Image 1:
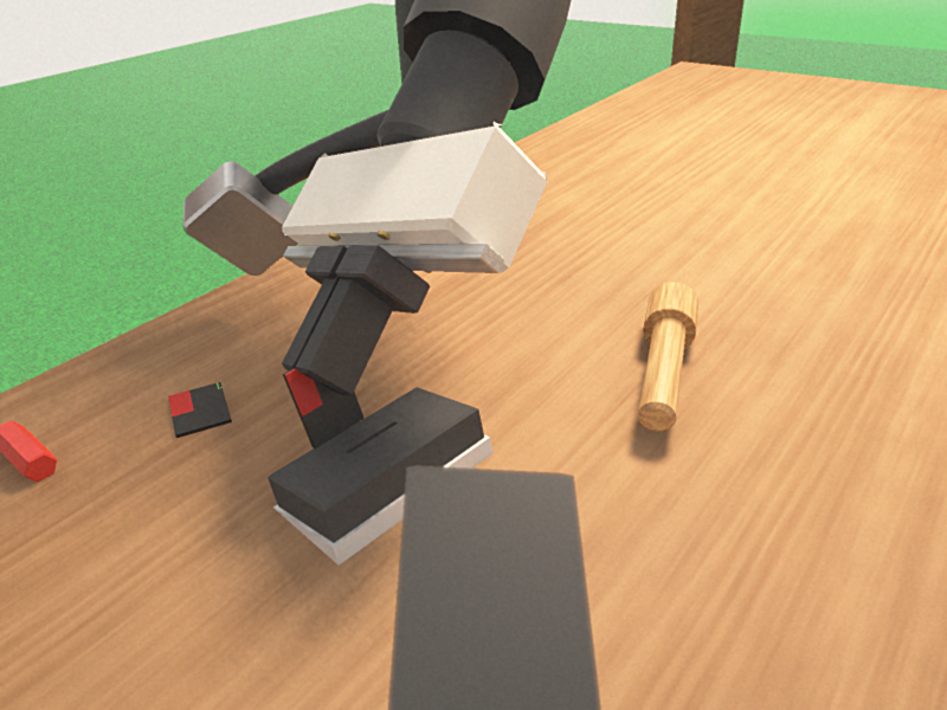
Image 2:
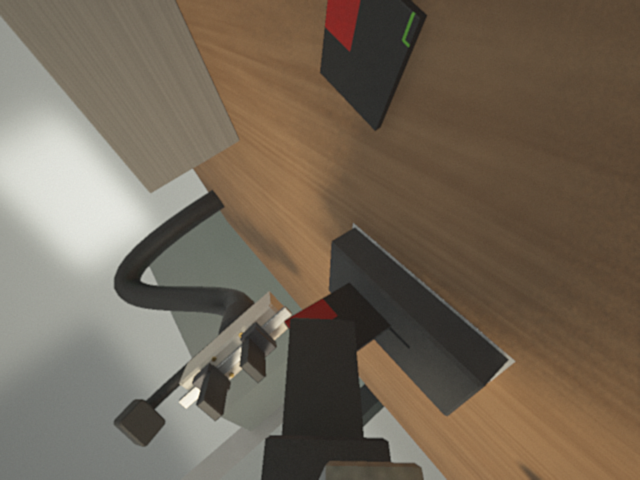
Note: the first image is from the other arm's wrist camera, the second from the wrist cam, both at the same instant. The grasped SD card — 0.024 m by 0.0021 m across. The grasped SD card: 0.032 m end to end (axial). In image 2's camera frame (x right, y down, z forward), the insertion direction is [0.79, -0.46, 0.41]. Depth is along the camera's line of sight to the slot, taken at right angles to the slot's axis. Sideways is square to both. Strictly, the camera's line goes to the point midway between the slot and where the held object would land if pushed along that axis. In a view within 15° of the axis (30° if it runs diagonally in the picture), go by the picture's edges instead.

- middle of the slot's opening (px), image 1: (372, 437)
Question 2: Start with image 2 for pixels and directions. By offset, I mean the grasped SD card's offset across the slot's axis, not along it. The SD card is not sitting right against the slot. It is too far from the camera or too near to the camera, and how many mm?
Too near to the camera, by 6.7 mm.
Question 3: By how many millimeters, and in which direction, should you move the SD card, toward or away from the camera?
6.7 mm away from the camera
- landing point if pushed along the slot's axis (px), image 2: (375, 298)
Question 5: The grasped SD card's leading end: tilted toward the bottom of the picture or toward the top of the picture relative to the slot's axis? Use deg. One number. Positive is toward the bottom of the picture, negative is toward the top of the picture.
2.8
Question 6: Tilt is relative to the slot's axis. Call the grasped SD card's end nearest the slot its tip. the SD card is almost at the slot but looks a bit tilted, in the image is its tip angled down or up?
its tip is angled down.
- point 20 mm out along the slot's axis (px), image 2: (350, 354)
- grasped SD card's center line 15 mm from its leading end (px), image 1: (325, 399)
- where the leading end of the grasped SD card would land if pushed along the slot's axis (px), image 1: (341, 441)
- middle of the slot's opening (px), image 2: (387, 325)
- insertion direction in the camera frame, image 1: [0.18, 0.89, 0.42]
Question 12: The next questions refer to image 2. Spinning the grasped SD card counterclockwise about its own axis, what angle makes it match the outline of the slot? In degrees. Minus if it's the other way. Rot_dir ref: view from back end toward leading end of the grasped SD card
-0.4
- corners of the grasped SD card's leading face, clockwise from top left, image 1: (312, 448), (361, 417), (364, 418), (315, 449)
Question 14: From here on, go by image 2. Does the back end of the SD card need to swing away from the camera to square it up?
Yes
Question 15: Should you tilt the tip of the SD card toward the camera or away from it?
toward
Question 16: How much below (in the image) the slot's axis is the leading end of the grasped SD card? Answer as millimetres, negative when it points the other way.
-10.7
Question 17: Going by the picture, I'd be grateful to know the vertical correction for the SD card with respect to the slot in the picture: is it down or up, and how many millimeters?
Down, 10.7 mm
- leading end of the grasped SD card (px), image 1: (339, 432)
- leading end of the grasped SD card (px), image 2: (369, 304)
